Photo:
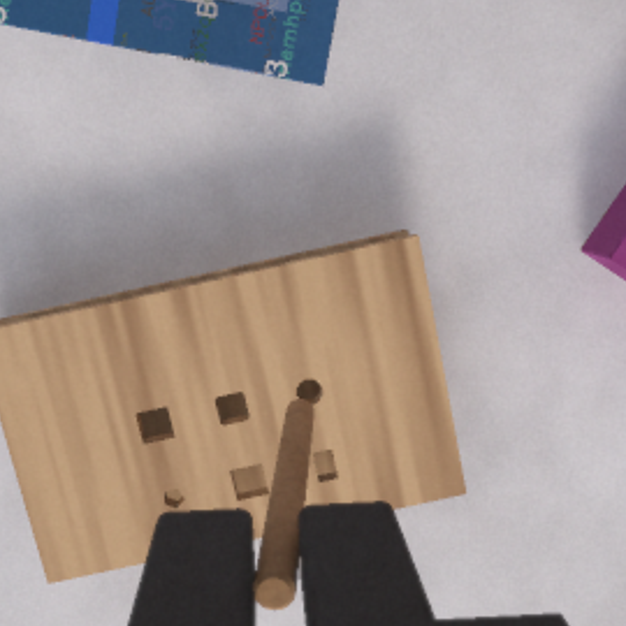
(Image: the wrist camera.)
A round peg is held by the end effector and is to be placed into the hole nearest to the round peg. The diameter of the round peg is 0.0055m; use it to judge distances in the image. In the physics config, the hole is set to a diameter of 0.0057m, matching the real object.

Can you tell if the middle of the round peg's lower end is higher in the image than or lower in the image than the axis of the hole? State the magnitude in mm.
Higher, 2 mm
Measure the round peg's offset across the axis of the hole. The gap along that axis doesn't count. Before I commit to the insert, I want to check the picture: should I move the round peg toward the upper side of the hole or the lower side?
Move it toward the lower side in the picture.
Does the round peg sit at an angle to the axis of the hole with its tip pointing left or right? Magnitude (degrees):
Right, 5°
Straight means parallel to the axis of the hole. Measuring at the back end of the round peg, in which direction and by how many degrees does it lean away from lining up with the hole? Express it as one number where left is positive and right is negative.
+5°
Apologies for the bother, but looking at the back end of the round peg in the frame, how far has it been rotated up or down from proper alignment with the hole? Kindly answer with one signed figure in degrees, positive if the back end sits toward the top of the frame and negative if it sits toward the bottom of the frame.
-4°
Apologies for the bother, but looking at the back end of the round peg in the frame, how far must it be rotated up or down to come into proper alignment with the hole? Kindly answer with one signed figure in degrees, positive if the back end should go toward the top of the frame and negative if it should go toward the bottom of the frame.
+4°
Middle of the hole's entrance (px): (309, 391)
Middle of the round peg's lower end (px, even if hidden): (300, 411)
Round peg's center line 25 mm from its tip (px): (293, 457)
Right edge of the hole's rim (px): (322, 391)
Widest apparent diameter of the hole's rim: 26 px
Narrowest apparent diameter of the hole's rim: 25 px
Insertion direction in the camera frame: [-0.03, -0.22, 0.98]
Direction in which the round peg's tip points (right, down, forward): [0.06, -0.28, 0.96]
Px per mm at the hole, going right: 4.6
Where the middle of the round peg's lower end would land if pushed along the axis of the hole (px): (295, 385)
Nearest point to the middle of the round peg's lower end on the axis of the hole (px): (315, 419)
